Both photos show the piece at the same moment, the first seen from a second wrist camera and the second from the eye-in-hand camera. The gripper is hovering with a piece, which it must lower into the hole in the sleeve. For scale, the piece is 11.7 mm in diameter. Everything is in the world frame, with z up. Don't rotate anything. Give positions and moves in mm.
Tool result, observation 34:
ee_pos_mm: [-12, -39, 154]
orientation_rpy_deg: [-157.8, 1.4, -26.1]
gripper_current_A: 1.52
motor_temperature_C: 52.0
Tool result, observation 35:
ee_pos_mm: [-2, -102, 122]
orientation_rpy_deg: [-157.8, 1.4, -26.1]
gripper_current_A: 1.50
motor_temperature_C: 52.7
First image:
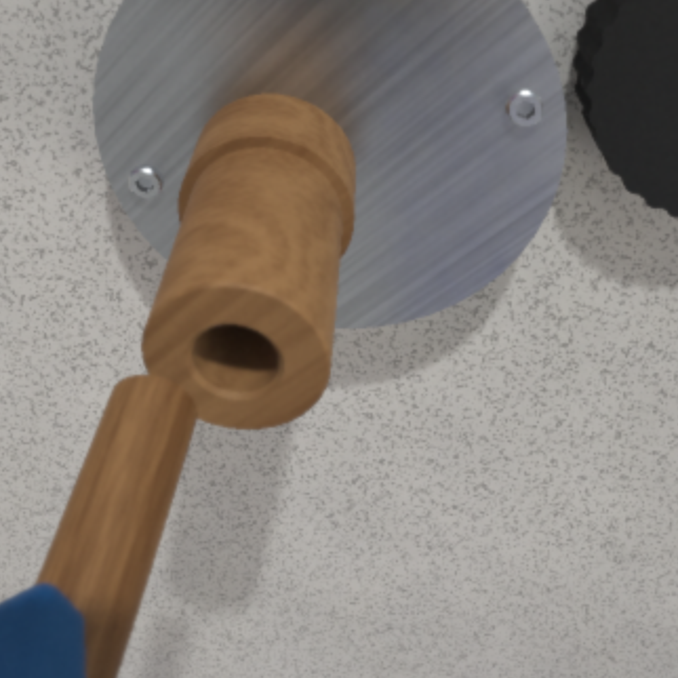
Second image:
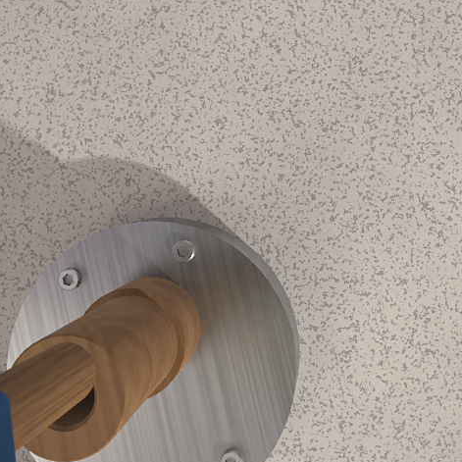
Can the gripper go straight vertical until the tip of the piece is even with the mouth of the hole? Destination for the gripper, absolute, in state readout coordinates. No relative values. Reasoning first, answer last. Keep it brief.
Now at [-2, -102, 122]
Move by [0, 0, -10]
x: -2 + 0 = -2
y: -102 + 0 = -102
z: 122 - 10 = 112
So: [-2, -102, 112]
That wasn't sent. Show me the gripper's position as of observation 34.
[-12, -39, 154]
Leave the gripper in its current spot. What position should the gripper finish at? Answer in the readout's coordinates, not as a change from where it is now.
[-2, -102, 122]
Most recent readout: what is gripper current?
1.50 A
